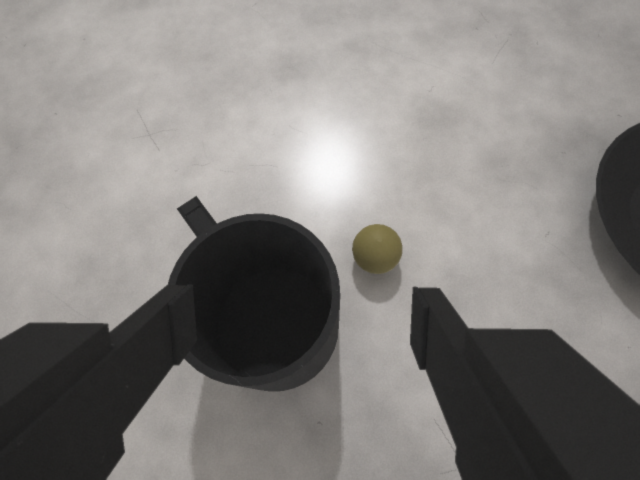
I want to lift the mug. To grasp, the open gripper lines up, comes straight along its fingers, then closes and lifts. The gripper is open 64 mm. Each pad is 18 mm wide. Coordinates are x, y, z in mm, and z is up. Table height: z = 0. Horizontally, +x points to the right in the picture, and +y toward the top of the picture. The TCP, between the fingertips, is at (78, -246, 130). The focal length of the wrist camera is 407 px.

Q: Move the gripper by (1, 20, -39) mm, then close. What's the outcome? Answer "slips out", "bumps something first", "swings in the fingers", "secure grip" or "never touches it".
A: never touches it

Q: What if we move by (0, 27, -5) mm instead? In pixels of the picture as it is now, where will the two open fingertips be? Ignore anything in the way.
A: (209, 234) and (401, 235)

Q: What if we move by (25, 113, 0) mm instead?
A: (289, 31) and (450, 28)

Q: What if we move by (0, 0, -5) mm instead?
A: (200, 316) and (408, 318)

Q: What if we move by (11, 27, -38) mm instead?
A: (260, 266) and (417, 267)
